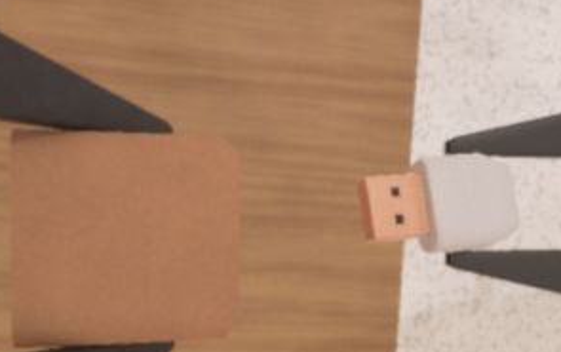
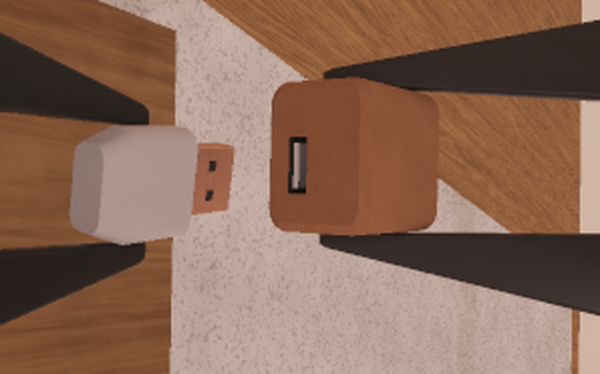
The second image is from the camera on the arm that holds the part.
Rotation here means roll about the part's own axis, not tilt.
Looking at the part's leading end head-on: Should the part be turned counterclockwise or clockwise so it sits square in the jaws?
Clockwise
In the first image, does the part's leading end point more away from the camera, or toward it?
Toward
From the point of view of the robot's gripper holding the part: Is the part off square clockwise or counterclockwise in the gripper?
Clockwise
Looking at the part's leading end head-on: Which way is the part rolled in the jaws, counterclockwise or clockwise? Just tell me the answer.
Counterclockwise
